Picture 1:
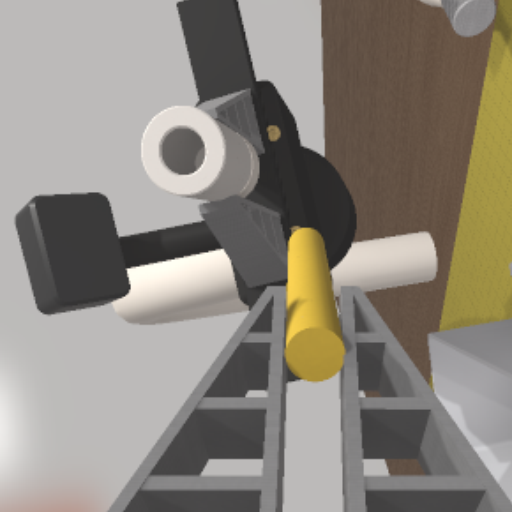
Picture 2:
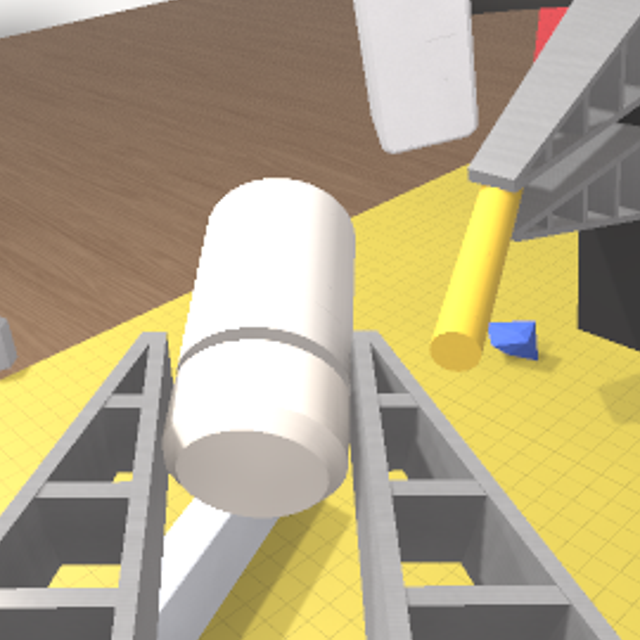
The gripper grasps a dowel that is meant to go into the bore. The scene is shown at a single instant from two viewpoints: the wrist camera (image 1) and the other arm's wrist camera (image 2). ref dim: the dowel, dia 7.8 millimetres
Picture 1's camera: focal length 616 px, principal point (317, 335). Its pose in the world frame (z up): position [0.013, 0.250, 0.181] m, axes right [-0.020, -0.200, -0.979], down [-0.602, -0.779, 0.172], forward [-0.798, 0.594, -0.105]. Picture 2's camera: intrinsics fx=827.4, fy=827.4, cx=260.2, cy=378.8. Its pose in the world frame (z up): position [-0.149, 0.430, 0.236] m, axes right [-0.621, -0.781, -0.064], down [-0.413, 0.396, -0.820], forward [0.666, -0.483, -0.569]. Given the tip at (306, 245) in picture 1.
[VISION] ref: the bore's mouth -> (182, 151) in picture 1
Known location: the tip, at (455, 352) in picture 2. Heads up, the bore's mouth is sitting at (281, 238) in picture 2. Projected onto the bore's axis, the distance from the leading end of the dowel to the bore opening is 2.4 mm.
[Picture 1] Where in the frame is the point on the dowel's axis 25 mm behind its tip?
(309, 279)
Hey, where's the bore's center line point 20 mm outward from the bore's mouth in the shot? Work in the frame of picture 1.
(147, 137)
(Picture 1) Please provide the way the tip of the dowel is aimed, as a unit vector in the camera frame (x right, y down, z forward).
[-0.04, -0.38, 0.93]
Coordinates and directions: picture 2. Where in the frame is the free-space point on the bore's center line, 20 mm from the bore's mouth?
(291, 150)
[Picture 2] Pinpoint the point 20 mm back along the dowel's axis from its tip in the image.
(476, 277)
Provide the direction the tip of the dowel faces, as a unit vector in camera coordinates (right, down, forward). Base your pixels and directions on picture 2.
[-0.34, 0.65, -0.68]
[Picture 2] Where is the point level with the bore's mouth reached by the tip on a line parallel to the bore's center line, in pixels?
(456, 364)
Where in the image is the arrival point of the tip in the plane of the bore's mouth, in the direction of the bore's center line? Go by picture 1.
(307, 245)
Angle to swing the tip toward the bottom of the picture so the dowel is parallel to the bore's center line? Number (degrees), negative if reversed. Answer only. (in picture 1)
13
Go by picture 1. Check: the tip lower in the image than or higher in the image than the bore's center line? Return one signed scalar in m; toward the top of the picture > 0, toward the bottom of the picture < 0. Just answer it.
-0.020
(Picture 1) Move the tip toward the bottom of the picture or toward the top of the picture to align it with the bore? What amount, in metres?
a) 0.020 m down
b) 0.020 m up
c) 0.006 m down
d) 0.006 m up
b
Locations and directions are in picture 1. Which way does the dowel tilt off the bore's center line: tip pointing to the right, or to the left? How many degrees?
9° left
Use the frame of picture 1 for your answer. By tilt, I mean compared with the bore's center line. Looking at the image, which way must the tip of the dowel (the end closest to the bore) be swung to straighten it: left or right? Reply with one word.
right
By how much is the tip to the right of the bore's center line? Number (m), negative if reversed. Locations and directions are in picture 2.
0.024
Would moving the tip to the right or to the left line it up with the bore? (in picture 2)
Left
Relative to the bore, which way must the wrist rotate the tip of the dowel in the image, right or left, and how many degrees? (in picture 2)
Right, 14 degrees
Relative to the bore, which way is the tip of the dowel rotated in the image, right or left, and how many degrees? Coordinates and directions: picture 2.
Left, 14 degrees
